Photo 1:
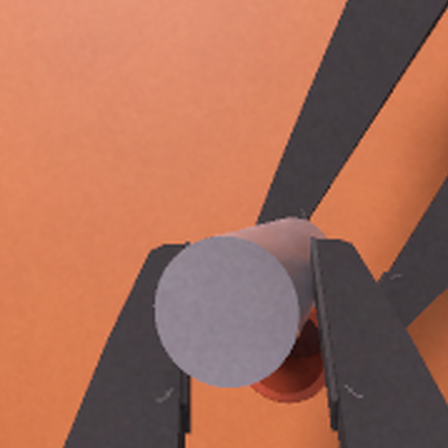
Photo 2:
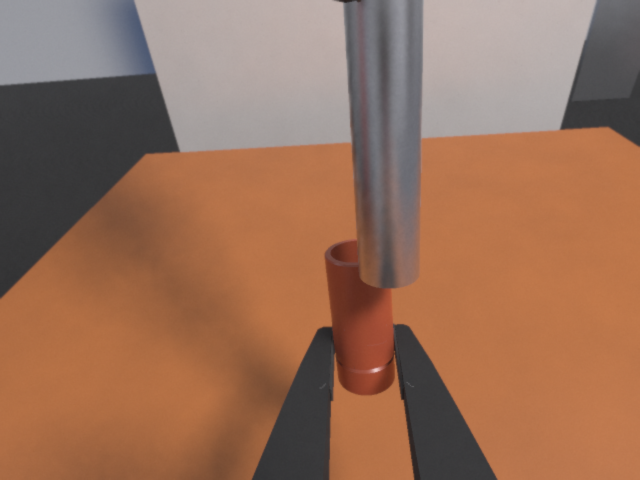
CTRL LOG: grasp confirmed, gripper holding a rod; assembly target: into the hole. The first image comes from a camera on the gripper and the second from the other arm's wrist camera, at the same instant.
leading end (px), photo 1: [293, 258]
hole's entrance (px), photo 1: [284, 351]
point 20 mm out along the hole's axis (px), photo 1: [274, 372]
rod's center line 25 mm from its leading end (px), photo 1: [282, 266]
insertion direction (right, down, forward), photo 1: [0.23, 0.14, 0.96]
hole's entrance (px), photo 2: [356, 250]
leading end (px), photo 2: [388, 272]
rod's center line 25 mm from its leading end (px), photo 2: [386, 182]
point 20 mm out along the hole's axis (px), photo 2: [351, 188]
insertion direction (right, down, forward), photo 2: [0.11, 0.92, 0.38]
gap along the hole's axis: 0 mm
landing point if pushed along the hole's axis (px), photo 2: [388, 274]
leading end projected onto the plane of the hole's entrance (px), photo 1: [293, 258]
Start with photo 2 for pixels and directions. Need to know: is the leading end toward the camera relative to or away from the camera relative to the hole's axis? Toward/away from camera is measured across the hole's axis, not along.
toward
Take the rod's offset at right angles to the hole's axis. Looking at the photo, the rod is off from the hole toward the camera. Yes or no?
Yes
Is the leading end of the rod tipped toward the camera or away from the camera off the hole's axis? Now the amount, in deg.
2° away
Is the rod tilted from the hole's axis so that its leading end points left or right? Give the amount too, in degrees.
1° left
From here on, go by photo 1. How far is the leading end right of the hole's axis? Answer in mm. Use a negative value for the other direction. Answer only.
+2
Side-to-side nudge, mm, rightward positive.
-2 mm
